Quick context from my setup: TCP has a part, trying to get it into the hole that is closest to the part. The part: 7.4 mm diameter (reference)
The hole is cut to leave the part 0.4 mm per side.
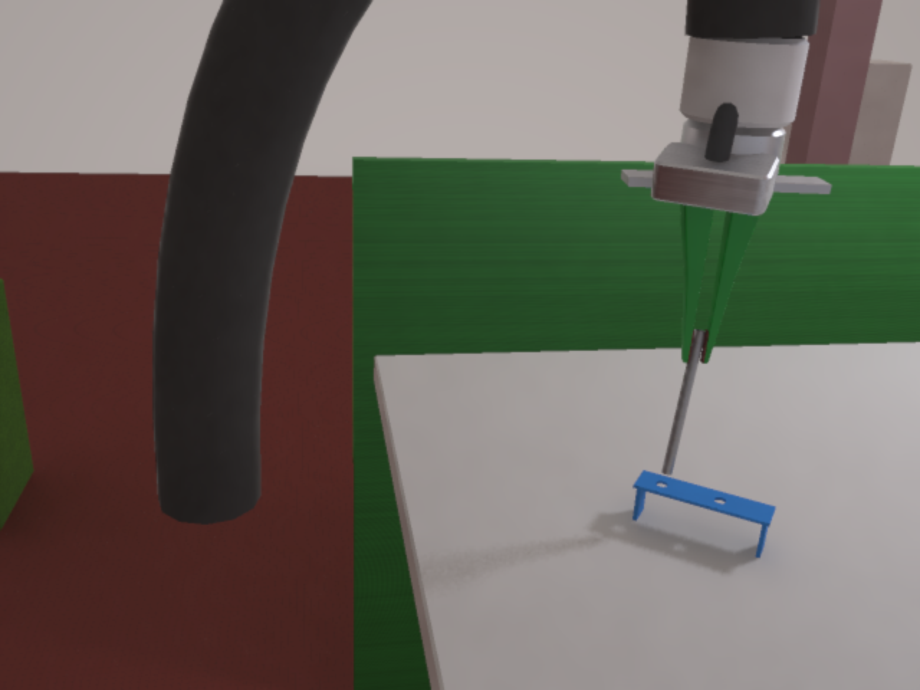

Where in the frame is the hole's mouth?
(661, 483)
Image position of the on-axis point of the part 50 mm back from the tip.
(682, 404)
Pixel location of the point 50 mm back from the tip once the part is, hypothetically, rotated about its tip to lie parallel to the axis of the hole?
(676, 407)
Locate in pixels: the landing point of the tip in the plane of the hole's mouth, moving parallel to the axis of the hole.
(664, 488)
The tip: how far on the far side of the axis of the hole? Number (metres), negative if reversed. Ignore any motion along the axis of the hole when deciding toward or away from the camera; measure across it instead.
-0.0060
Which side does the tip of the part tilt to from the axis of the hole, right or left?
left
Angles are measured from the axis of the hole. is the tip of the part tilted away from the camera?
no
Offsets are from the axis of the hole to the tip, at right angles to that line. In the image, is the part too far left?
No
